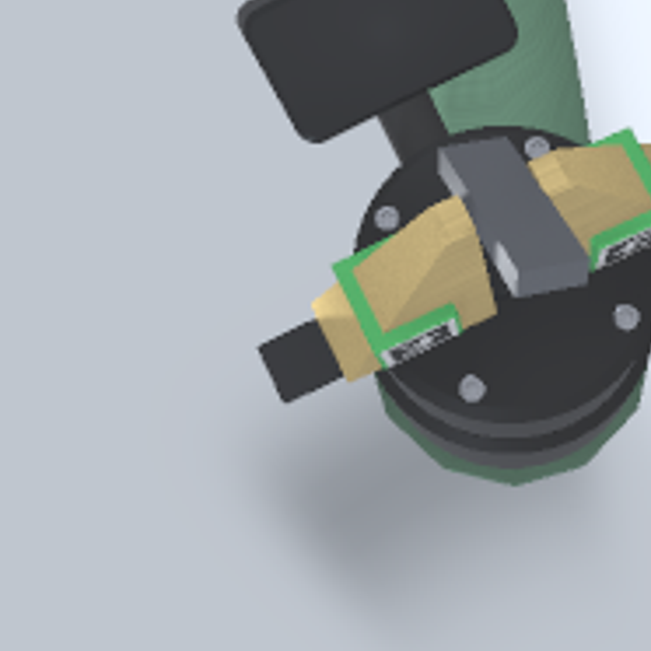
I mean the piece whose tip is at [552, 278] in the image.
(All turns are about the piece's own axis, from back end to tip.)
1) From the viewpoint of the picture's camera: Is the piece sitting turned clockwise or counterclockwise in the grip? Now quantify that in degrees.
20 degrees clockwise
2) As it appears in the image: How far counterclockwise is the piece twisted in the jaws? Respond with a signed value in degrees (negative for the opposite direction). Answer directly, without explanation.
-20
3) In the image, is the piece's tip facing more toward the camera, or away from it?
Toward
